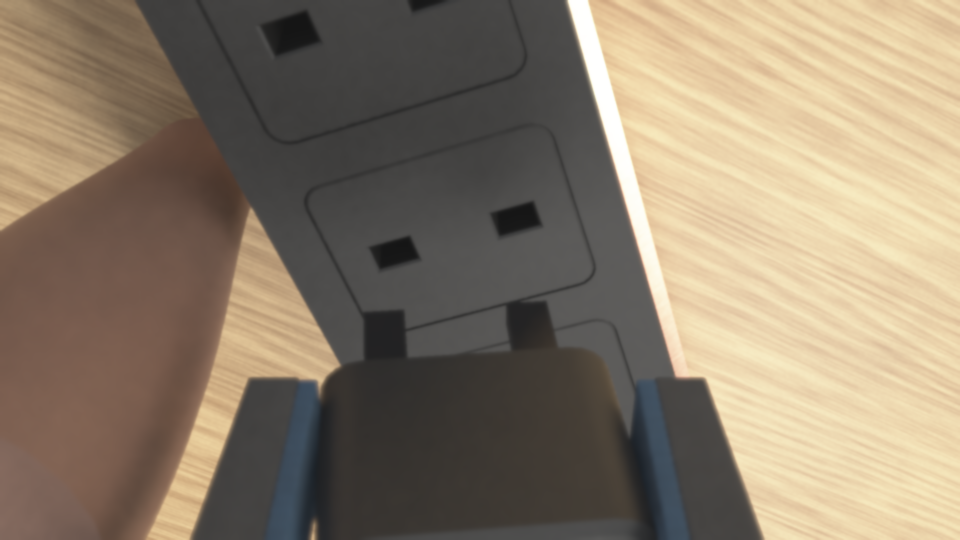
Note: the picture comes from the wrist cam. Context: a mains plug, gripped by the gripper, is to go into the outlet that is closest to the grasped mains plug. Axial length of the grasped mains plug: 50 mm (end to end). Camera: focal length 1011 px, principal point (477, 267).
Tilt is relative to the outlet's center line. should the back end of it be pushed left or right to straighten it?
left
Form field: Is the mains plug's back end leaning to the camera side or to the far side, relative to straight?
The back end leans 1.7° to the camera side.
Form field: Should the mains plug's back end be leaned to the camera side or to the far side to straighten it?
The back end should be leaned 1.7° to the far side.
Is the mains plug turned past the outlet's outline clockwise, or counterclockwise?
clockwise
